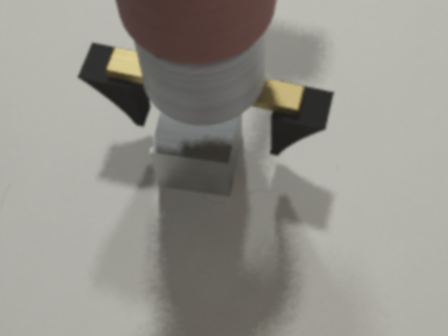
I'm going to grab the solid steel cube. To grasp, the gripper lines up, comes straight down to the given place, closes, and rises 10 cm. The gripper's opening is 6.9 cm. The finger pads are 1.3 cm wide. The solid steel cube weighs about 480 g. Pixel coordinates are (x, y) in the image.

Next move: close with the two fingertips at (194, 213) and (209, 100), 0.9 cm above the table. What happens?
It's held firmly, and lifts cleanly.
